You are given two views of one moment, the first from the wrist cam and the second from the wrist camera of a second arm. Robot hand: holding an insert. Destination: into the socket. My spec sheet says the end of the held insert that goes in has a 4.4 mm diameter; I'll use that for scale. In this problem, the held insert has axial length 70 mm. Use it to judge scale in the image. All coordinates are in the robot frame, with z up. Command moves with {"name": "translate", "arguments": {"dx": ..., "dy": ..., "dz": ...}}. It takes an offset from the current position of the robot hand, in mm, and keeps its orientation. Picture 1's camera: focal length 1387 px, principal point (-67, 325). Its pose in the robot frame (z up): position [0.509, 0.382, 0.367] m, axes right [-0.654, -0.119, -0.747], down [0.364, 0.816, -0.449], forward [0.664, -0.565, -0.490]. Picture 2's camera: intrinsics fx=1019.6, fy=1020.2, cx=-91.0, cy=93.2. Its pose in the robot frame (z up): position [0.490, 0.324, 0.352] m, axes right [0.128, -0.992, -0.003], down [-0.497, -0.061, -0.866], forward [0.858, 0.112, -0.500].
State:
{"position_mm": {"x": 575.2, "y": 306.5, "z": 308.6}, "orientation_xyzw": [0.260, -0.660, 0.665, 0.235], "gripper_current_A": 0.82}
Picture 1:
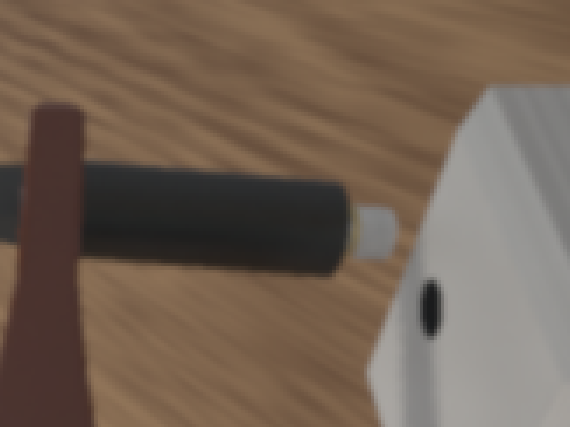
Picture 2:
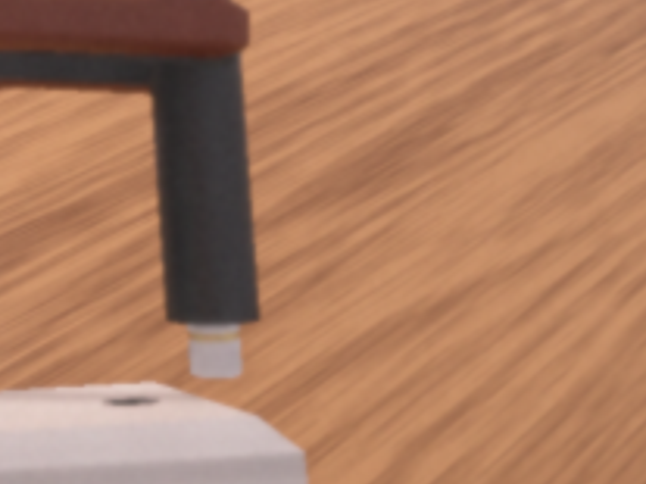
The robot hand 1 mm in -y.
{"name": "translate", "arguments": {"dx": 0.0, "dy": -1.0, "dz": 0.0}}
